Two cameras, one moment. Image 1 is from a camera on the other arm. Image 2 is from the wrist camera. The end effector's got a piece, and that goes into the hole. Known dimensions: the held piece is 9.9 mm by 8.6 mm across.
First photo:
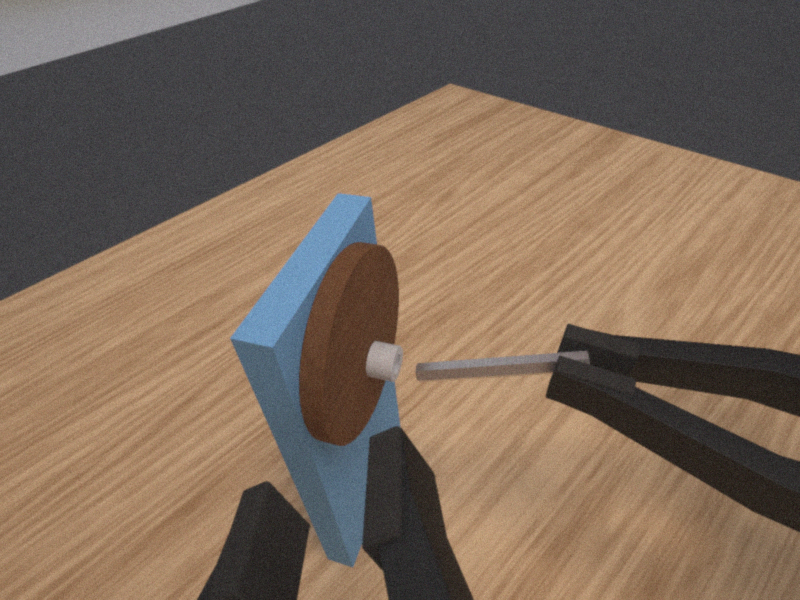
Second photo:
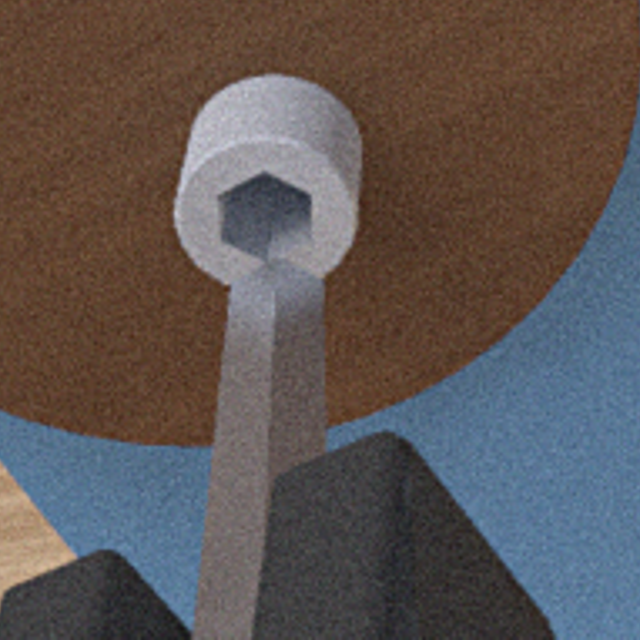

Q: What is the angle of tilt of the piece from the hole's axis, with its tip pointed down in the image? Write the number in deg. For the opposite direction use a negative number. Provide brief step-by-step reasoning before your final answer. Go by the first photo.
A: Tip at (417, 372)
50 mm back along its center line: (522, 365)
If it were straight, that would be at (521, 394)
The difference has a component of 28.6 px up in the image
At about 2.18 px/mm, that's 28.6 / 2.18 = 13.1 mm
Its back end leans asin(13.1 / 50) = 15° that way, so its tip points down in the image
Answer: +15
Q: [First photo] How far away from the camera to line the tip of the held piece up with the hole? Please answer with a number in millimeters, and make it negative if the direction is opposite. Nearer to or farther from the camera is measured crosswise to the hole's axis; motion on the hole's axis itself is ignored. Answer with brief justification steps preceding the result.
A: The first photo: tip at (417, 372), hole at (397, 363)
The second photo: tip at (277, 304), hole at (265, 217)
Let g be the gap along the axis, d the offset away from the first photo's camera, and s the offset downward in the first photo
s ≈ 2.3 mm
In the first photo it looks 10.6 mm out along the axis: 0.97 g + 0.26 d = 10.6
In the second photo it looks 2.3 mm across the axis (right is positive): 0.97 d - 0.23 s = 2.3
Solving: g = 10.1 mm, d = 2.9 mm
Answer: -2.9
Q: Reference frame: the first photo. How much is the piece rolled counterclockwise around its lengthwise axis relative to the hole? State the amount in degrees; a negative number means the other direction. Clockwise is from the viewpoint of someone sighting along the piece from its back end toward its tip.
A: 0
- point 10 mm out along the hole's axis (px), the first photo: (417, 368)
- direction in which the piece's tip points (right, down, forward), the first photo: [-0.96, 0.10, 0.27]
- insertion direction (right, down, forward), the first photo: [-0.95, -0.16, 0.28]
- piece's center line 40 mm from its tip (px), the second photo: (270, 475)
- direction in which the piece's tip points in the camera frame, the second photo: [-0.10, -0.12, 0.99]
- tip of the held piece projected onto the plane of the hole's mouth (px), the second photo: (285, 246)
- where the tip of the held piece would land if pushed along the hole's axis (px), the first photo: (397, 368)
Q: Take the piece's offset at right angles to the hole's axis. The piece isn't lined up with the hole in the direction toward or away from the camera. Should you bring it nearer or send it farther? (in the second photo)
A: Nearer
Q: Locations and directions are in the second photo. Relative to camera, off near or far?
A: Far
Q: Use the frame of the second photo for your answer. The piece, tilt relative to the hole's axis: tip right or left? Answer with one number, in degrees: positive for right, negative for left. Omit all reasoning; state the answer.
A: -2
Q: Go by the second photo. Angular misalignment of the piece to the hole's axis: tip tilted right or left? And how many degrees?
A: left, 2 degrees
